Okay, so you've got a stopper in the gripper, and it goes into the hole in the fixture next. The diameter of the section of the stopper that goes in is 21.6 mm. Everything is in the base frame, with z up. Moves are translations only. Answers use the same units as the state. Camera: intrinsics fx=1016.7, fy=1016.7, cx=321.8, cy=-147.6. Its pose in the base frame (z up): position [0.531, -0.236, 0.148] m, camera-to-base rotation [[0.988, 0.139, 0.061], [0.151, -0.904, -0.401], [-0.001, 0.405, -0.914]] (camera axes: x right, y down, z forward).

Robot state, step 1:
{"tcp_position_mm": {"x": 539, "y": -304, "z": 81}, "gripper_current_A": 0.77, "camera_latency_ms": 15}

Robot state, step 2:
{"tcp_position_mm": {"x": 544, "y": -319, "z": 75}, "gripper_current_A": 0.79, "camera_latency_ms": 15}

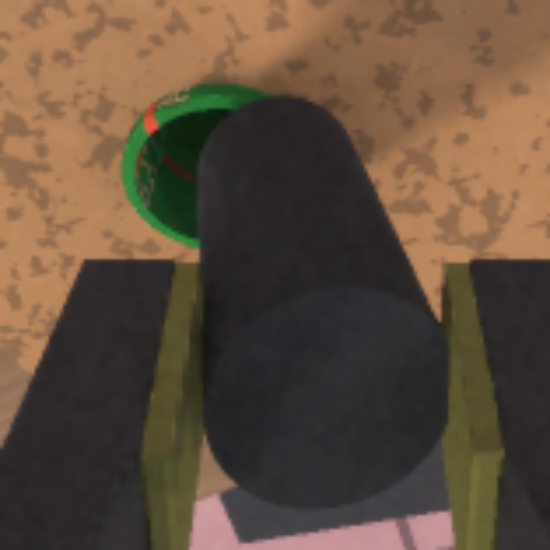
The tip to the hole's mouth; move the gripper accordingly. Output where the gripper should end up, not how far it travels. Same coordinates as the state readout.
{"x": 537, "y": -324, "z": 72}
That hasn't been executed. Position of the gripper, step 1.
{"x": 539, "y": -304, "z": 81}
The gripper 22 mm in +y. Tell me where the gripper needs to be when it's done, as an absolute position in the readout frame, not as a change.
{"x": 544, "y": -297, "z": 75}
